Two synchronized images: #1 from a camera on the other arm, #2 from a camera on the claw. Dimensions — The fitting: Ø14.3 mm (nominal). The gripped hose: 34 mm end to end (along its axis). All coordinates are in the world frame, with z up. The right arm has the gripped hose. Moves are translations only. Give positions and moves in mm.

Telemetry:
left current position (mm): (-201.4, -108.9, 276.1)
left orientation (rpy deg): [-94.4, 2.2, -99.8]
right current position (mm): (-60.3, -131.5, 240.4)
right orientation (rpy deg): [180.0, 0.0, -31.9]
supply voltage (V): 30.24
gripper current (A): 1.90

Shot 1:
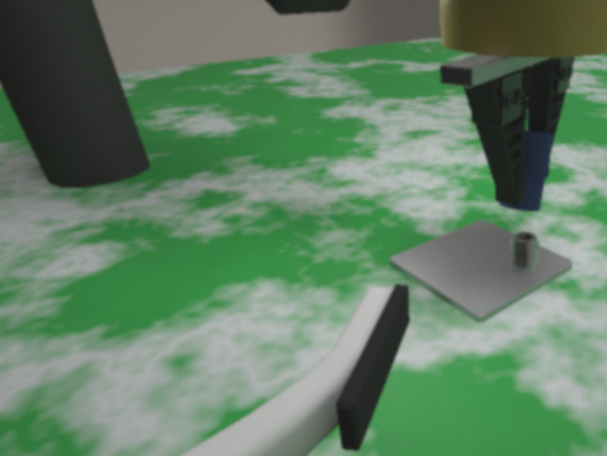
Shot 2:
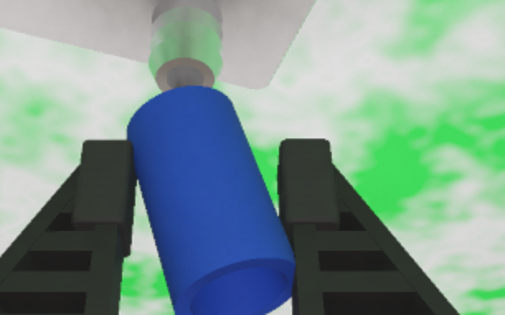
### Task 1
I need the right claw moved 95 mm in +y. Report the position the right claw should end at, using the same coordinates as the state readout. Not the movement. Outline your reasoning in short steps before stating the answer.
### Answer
Now at (-60.3, -131.5, 240.4)
Move by (0.0, 95.0, 0.0)
x: -60.3 + 0.0 = -60.3
y: -131.5 + 95.0 = -36.5
z: 240.4 + 0.0 = 240.4
Answer: (-60.3, -36.5, 240.4)
